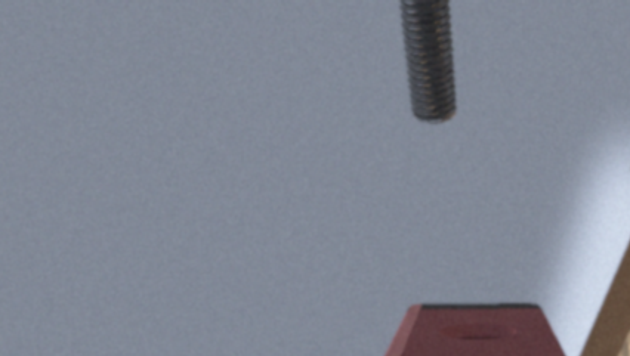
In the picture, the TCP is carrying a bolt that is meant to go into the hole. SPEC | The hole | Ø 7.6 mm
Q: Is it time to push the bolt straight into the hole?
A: No. Swing the bolt's tail end 2.9° right and 32.4° away from the camera, pivoting on its tip. Move the bolt 5 mm right and 3 mm toward the camera. Then slide it straight in.

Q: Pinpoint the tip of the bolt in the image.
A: [434, 113]

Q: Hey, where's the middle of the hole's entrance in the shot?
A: [477, 331]

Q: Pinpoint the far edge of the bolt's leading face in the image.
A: [434, 102]

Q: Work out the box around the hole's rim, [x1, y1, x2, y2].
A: [449, 325, 506, 337]

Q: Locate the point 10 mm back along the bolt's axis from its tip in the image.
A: [427, 35]

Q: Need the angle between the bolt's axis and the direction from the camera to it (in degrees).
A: 62.4°

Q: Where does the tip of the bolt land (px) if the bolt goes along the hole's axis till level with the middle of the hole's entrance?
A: [438, 326]

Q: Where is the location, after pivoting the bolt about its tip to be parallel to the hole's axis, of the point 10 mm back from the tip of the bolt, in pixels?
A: [432, 30]
